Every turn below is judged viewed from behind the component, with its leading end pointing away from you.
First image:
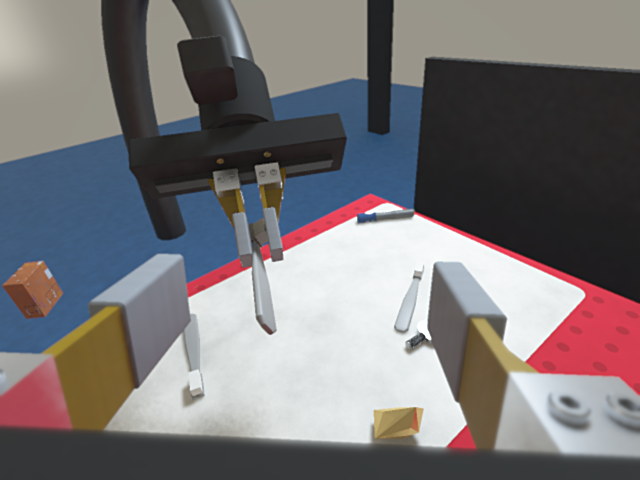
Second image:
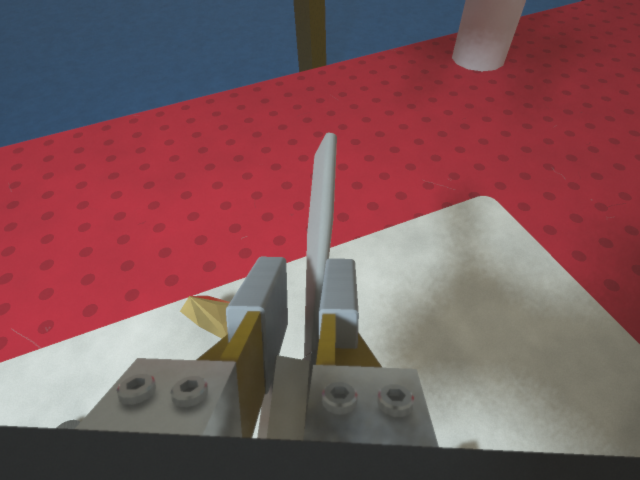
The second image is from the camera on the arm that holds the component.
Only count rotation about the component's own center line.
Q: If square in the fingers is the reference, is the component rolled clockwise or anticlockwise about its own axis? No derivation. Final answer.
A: clockwise
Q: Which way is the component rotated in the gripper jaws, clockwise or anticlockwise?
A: clockwise
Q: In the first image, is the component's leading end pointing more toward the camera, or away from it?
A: toward
